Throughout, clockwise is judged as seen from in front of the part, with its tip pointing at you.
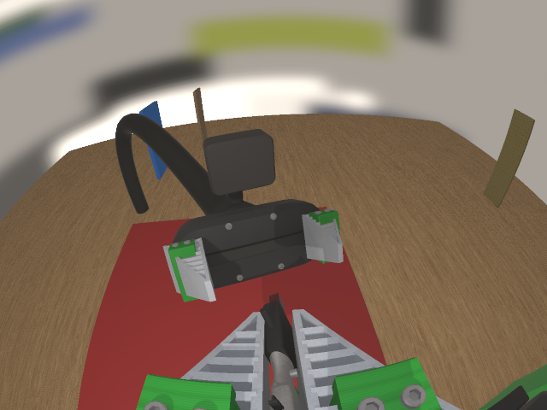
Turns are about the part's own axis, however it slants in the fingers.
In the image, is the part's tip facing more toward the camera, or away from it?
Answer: away
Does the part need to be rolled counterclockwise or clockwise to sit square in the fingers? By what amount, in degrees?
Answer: counterclockwise, 18 degrees
